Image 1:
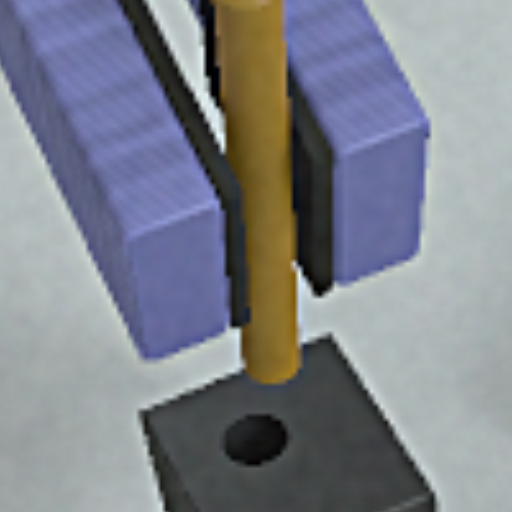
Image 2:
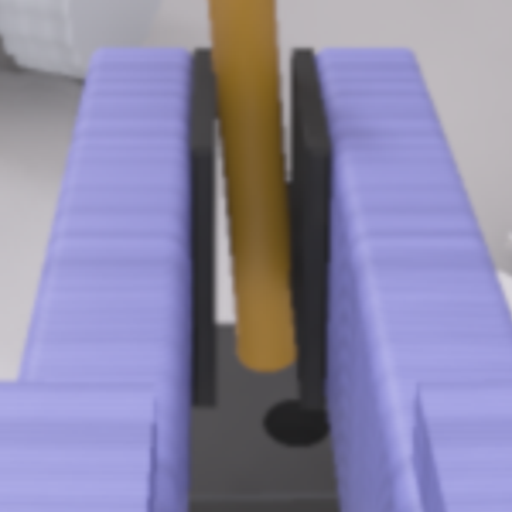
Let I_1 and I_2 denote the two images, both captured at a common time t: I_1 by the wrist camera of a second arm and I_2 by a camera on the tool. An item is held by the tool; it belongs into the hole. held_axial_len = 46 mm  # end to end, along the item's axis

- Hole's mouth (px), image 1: (255, 439)
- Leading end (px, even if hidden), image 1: (271, 367)
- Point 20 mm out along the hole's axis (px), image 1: (226, 297)
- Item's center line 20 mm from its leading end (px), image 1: (261, 215)
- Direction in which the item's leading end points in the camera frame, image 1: [0.01, 0.51, 0.86]
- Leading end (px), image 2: (268, 357)
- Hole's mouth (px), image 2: (297, 422)
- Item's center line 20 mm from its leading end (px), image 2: (255, 183)
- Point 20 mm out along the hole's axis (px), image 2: (304, 267)
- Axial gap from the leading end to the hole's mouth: 9 mm
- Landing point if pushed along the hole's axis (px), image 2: (266, 423)
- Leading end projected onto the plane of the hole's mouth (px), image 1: (282, 427)

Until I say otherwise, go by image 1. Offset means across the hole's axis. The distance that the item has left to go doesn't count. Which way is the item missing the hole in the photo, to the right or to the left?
It's missing it to the right.

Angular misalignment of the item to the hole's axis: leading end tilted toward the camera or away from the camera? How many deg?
2 deg away

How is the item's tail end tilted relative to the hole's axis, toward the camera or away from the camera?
Toward

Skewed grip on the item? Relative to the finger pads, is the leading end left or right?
Left
